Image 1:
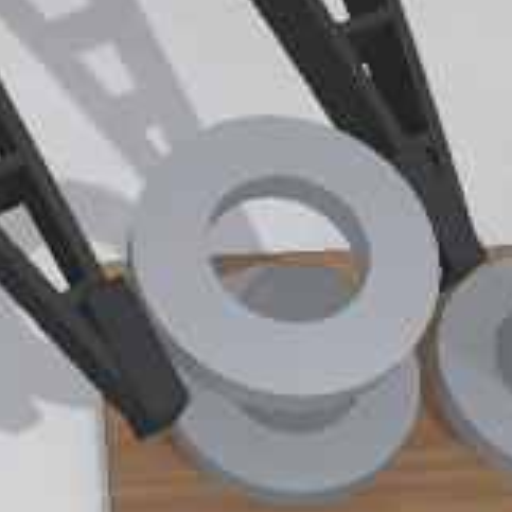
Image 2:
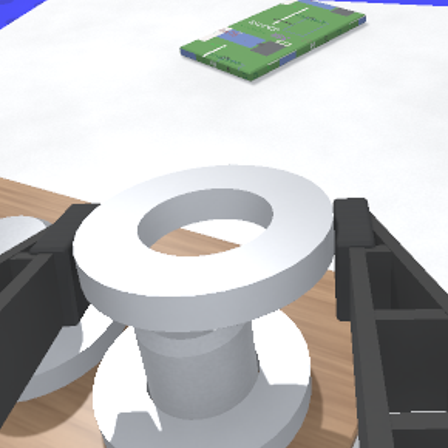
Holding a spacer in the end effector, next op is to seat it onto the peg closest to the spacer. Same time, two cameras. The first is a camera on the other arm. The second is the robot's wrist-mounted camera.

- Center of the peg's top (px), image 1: (308, 312)
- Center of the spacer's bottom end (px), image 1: (279, 268)
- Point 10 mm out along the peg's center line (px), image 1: (317, 275)
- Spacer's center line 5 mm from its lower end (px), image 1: (287, 251)
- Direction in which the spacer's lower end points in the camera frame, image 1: [-0.10, 0.24, 0.97]
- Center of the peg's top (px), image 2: (190, 303)
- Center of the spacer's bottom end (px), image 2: (210, 252)
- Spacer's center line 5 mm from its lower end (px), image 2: (206, 225)
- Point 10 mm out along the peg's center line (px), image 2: (182, 260)
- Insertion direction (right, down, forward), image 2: [0.04, 0.84, 0.53]
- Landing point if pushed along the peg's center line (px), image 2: (219, 309)
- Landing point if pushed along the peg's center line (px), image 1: (269, 318)
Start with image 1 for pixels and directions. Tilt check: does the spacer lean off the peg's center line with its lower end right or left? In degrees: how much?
Left, 7°
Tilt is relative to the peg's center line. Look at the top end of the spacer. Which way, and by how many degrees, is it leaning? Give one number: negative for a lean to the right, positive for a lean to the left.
-7°
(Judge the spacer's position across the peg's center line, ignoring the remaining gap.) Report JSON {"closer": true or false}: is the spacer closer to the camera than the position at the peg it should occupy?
{"closer": true}
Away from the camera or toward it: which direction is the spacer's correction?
Away from the camera.
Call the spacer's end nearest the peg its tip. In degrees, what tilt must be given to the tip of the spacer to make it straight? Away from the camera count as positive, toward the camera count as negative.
-6°
